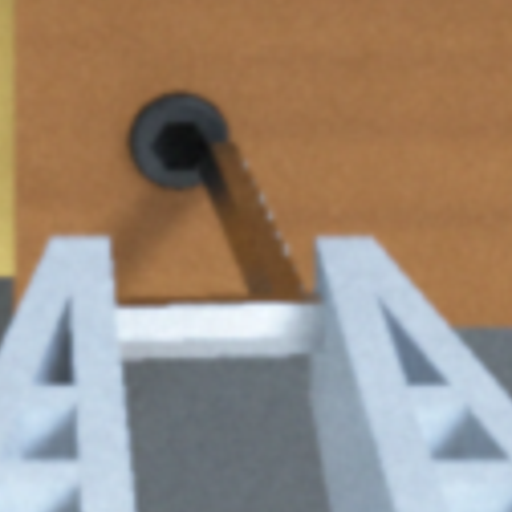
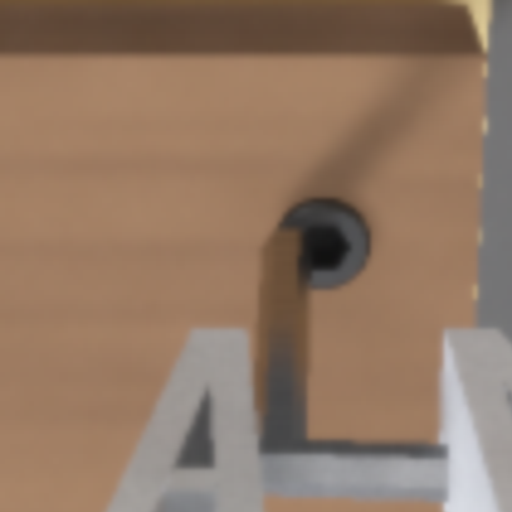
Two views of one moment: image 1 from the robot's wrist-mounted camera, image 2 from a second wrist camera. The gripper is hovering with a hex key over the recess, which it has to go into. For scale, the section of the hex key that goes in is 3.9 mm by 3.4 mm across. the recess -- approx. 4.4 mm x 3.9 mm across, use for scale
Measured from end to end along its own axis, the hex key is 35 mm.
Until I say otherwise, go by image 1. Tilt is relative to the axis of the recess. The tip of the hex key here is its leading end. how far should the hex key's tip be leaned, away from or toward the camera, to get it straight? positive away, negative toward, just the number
-3.9°

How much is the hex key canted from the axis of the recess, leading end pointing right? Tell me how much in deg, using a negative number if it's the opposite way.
-4.5

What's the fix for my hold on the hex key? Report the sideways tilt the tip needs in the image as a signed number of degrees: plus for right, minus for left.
4.5°

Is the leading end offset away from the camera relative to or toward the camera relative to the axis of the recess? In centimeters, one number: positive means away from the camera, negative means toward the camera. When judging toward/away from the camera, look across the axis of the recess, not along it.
+0.13

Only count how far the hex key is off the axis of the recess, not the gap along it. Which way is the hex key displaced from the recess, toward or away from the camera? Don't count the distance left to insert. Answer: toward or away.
away

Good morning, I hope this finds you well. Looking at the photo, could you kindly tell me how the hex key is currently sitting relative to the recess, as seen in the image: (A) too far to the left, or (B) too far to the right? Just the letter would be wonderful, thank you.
B

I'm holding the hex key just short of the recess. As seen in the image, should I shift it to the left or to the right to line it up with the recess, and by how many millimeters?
To the left, 2.8 mm
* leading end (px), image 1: (220, 162)
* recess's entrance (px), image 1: (180, 146)
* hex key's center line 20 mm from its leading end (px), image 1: (261, 254)
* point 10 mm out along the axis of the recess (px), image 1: (187, 199)
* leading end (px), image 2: (286, 246)
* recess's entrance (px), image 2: (323, 248)
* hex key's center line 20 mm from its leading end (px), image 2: (281, 372)
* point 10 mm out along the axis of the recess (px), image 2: (331, 298)
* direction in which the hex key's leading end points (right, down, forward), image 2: [0.07, -0.41, 0.91]
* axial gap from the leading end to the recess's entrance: 0.14 cm
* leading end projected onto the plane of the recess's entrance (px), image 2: (285, 239)
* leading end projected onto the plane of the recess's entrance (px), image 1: (219, 155)
